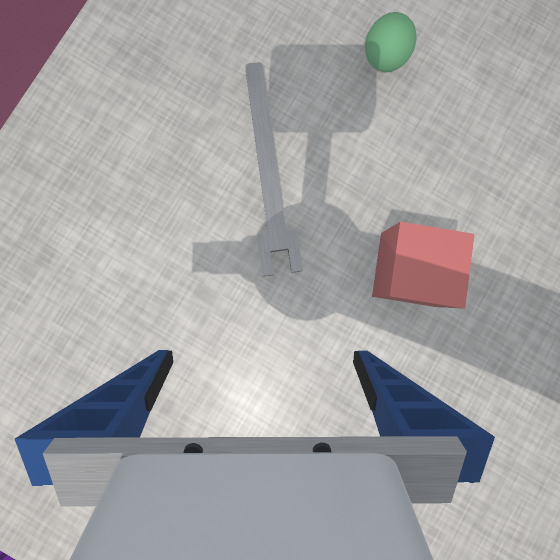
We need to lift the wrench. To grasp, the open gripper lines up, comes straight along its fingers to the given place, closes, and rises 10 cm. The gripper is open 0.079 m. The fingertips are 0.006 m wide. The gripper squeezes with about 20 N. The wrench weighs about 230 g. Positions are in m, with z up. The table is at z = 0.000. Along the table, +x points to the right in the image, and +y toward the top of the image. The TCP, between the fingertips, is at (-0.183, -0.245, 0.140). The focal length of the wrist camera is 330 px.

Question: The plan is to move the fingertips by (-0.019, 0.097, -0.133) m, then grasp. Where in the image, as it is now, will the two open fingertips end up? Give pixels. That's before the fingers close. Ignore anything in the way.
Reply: (199, 214) and (291, 215)

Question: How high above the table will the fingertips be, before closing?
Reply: 0.007 m

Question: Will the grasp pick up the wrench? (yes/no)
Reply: yes

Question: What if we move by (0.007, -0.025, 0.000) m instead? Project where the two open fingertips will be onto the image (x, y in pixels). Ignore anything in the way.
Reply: (189, 413) and (370, 413)

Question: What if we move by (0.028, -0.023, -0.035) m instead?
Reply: (244, 386) and (389, 386)
